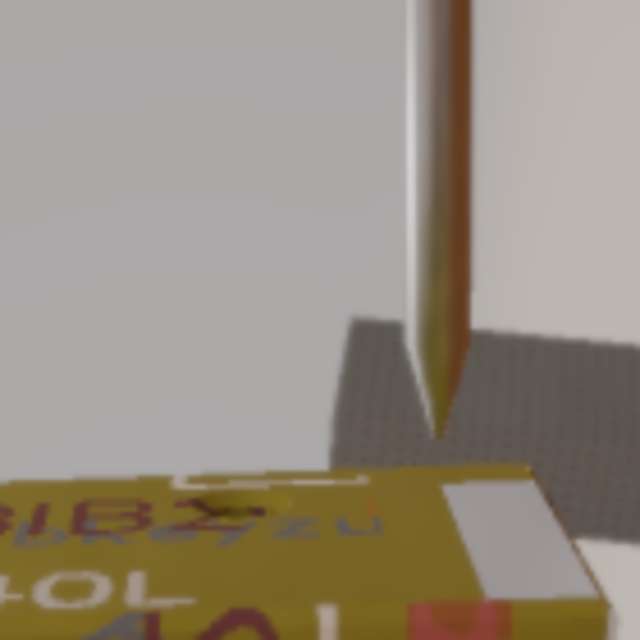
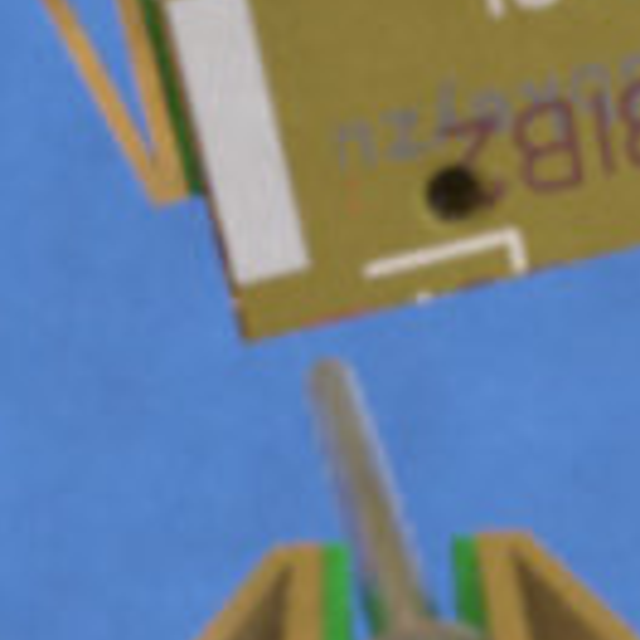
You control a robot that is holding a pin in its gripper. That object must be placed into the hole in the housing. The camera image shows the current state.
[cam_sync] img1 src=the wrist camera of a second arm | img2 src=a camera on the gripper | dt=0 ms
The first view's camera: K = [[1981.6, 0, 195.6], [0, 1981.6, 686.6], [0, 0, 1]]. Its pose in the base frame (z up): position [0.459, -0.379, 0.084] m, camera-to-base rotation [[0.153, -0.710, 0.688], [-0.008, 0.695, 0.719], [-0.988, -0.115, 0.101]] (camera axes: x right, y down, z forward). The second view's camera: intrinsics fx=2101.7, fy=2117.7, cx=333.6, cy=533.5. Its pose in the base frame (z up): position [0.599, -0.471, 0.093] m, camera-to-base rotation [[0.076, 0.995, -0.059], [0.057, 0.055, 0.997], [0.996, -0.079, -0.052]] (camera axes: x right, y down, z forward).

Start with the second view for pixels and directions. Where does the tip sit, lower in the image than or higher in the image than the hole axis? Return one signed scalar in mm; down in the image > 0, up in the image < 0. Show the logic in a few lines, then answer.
Tip at [322, 360], hole at [454, 196]
Gap along the axis ≈ 1.1 mm
Pushed straight in, it lands at [321, 357]
Its miss has a component of 158.2 px down in the image
Scale that way ≈ 11.33 px/mm
Offset = 158.2 / 11.33 = 14.0 mm
Answer: 14.0

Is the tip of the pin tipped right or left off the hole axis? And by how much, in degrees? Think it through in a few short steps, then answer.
Tip at [322, 360]
50 mm back along its center line: [390, 579]
If it were straight, that would be at [384, 564]
The difference has a component of 5.7 px right
At about 15.19 px/mm, that's 5.7 / 15.19 = 0.4 mm
Its rear end leans asin(0.4 / 50) = 0° that way
Answer: 0°

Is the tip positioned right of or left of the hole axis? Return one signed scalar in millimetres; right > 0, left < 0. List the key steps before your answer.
Tip at [322, 360], hole at [454, 196]
Gap along the axis ≈ 1.1 mm
Pushed straight in, it lands at [321, 357]
Its miss has a component of 131.7 px left
Scale that way ≈ 11.4 px/mm
Offset = 131.7 / 11.4 = 11.6 mm
Answer: -11.6

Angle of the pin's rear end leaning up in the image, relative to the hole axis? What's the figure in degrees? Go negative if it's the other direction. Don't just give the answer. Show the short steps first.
Tip at [322, 360]
50 mm back along its center line: [390, 579]
If it were straight, that would be at [384, 564]
The difference has a component of 15.0 px down in the image
At about 14.36 px/mm, that's 15.0 / 14.36 = 1.0 mm
Its rear end leans asin(1.0 / 50) = 1° that way, so its tip points up in the image
Answer: -1
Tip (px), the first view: [438, 438]
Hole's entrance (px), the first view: [242, 502]
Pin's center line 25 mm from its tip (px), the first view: [438, 77]
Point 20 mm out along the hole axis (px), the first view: [232, 200]
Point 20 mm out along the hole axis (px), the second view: [491, 246]
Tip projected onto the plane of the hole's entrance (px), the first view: [438, 453]
